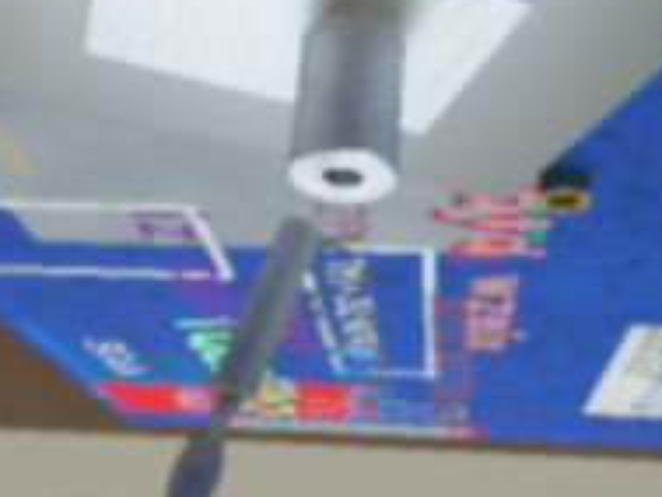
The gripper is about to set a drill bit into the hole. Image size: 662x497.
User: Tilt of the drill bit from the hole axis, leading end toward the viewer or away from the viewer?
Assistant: Away

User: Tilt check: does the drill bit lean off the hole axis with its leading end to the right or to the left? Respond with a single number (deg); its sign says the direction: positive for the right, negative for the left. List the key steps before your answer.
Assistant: Leading end at [302, 227]
30 mm back along its center line: [226, 405]
If it were straight, that would be at [284, 426]
The difference has a component of 58.9 px to the left
At about 7.39 px/mm, that's 58.9 / 7.39 = 8.0 mm
Its back end leans asin(8.0 / 30) = 15° that way, so its leading end points to the right
Answer: 15
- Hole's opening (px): [342, 177]
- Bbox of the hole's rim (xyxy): [320, 167, 364, 188]
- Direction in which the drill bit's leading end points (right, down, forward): [0.32, -0.84, 0.43]
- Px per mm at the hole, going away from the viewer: 3.1

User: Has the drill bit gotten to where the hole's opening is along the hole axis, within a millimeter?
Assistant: No
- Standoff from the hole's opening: 8.7 mm
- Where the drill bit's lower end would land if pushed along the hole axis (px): [307, 174]
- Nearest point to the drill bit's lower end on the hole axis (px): [338, 230]
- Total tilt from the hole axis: 17 deg
